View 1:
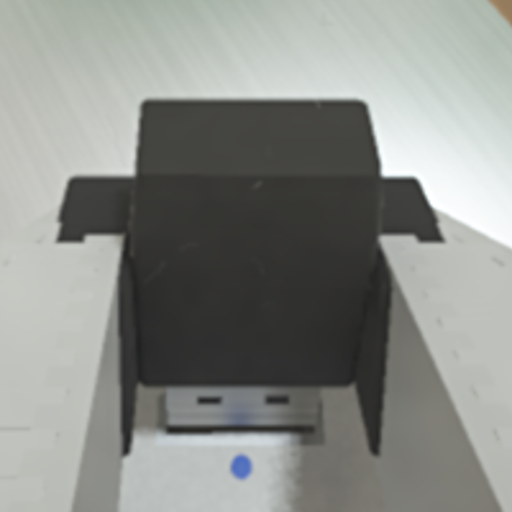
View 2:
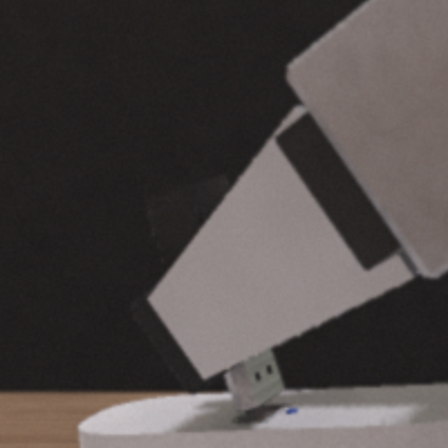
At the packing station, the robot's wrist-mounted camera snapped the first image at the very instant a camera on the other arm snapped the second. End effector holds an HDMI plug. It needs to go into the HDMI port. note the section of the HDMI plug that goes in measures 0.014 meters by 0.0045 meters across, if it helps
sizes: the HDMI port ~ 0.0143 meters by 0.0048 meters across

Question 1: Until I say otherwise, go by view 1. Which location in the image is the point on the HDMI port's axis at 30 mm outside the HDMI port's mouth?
[255, 283]
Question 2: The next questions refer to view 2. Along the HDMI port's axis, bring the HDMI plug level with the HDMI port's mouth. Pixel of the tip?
[260, 413]
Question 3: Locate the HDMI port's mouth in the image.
[260, 413]
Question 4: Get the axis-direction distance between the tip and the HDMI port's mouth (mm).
1.8 mm
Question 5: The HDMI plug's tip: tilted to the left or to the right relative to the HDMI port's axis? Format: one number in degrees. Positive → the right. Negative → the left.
14
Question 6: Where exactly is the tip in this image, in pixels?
[259, 402]
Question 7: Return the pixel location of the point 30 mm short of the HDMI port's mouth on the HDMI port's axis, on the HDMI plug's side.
[242, 222]
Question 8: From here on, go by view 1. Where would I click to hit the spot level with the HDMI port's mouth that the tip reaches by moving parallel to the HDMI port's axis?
[240, 408]
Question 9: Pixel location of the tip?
[240, 402]
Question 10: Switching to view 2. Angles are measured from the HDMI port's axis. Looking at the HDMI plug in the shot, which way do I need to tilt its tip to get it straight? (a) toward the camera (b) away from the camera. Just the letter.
b
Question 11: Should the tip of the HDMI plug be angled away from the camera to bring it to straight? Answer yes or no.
yes
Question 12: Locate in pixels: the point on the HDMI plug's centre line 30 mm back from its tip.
[197, 220]
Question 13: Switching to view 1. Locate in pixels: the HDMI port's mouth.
[239, 407]
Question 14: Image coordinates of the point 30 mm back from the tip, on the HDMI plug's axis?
[253, 185]
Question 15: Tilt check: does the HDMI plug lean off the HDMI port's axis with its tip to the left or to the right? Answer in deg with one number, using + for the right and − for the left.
2
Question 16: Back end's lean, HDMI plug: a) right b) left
b
